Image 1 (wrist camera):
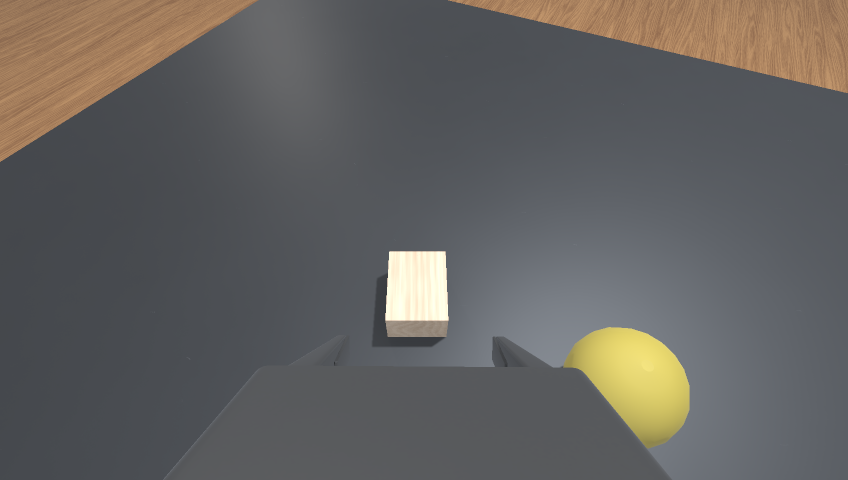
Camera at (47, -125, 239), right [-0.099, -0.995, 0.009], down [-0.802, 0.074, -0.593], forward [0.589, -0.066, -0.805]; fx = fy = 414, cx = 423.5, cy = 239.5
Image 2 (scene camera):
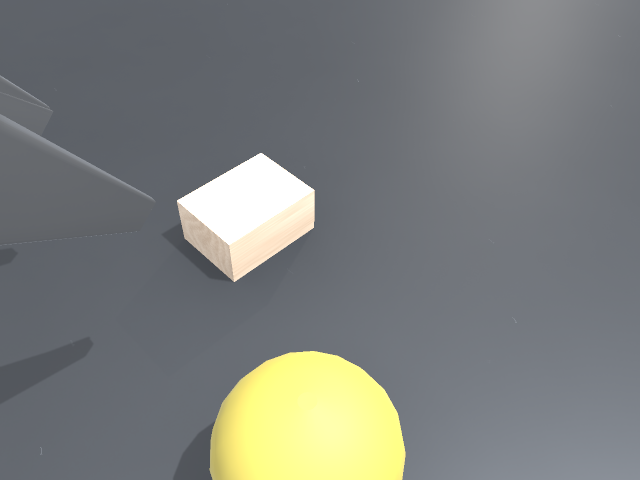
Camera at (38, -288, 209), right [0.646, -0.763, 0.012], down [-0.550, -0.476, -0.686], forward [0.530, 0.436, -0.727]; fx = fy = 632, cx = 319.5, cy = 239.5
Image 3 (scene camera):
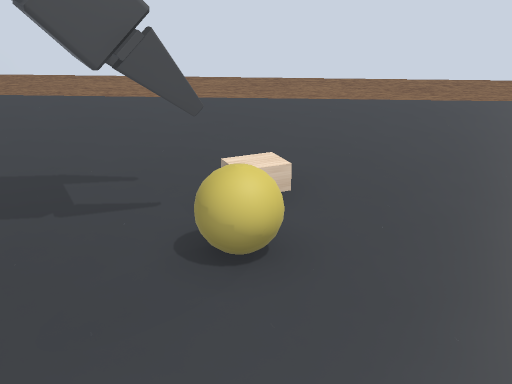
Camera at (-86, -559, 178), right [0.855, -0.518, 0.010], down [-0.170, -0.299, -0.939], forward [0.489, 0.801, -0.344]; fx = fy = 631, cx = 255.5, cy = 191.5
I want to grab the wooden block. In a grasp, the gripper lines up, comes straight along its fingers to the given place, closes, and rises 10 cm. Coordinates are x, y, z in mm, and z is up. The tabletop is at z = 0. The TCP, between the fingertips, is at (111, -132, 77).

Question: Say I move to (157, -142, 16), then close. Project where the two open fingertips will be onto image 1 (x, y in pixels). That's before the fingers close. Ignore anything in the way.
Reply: (381, 311) and (479, 312)

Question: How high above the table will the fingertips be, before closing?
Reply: 16 mm

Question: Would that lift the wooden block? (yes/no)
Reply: yes

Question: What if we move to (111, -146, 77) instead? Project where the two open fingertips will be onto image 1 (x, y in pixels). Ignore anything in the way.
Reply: (384, 343) and (526, 344)

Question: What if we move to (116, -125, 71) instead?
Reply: (337, 343) and (473, 344)

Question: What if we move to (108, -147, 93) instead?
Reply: (385, 335) and (540, 336)

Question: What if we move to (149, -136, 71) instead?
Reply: (362, 273) and (484, 274)

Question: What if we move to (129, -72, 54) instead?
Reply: (228, 341) and (352, 342)

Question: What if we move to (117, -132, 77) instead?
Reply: (349, 333) and (489, 334)

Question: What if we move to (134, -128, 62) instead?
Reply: (347, 313) and (471, 314)

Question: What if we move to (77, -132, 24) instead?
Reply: (364, 460) and (490, 461)
